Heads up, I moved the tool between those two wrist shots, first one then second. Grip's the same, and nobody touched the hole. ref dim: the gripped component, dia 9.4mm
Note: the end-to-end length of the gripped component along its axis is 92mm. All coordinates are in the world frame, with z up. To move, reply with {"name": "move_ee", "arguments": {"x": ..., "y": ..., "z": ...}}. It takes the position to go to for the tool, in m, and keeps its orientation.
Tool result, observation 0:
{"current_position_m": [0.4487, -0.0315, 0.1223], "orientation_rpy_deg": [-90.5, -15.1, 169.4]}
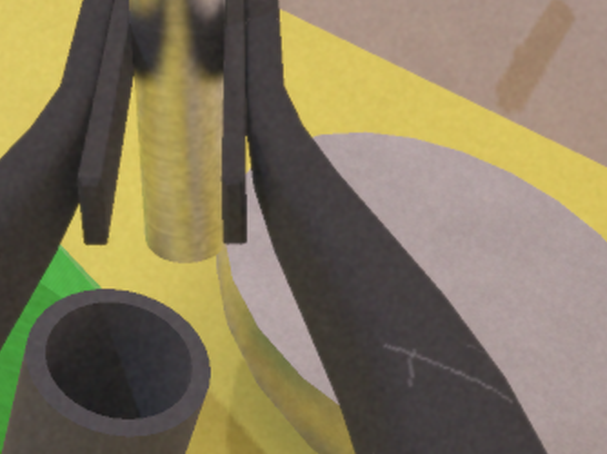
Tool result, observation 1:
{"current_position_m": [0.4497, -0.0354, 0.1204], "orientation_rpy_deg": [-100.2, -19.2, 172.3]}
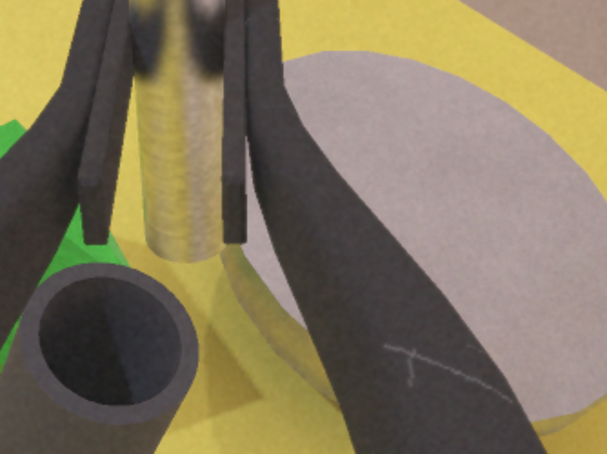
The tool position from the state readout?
[0.4497, -0.0354, 0.1204]
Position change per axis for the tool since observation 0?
[0.0010, -0.0039, -0.0019]
